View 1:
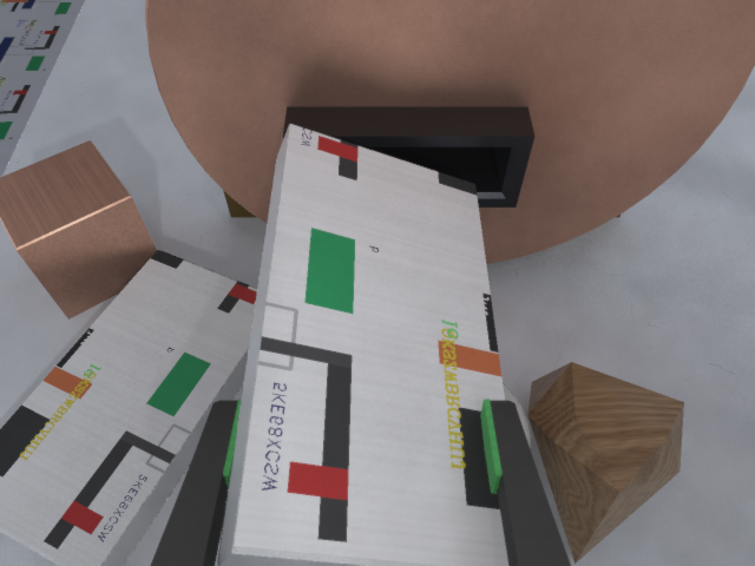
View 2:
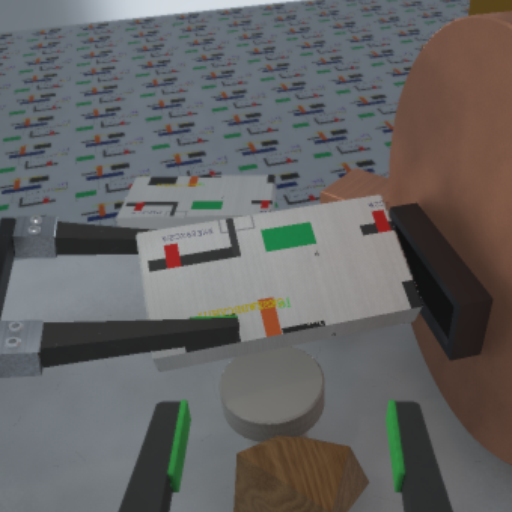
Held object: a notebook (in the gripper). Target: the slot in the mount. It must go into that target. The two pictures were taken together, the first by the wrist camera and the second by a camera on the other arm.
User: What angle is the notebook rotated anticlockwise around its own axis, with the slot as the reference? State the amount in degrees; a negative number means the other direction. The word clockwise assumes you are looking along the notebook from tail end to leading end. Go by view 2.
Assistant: -23.0

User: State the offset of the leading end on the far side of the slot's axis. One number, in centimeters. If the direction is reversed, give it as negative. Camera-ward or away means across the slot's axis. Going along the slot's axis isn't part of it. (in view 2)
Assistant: 0.2

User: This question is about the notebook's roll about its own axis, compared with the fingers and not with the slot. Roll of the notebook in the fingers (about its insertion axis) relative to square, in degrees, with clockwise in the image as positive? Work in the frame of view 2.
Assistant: 23.0°
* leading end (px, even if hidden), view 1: (378, 169)
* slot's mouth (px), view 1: (406, 174)
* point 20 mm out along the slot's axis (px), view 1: (408, 220)
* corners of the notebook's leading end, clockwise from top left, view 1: (291, 124), (472, 183), (452, 209), (279, 155)
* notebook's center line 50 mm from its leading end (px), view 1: (378, 305)
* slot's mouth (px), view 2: (417, 278)
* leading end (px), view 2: (398, 255)
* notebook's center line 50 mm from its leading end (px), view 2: (291, 275)
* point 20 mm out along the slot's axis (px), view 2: (375, 286)
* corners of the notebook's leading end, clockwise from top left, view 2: (382, 196), (423, 306), (416, 319), (377, 212)
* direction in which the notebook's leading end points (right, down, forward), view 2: [0.97, -0.18, 0.17]
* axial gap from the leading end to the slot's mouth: 0.6 cm
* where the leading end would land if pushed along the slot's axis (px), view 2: (411, 253)
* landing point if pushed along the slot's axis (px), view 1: (378, 156)

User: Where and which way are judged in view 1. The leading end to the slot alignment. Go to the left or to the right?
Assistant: right

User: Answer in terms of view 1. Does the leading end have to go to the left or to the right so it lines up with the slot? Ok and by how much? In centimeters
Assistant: right, 0.9 cm
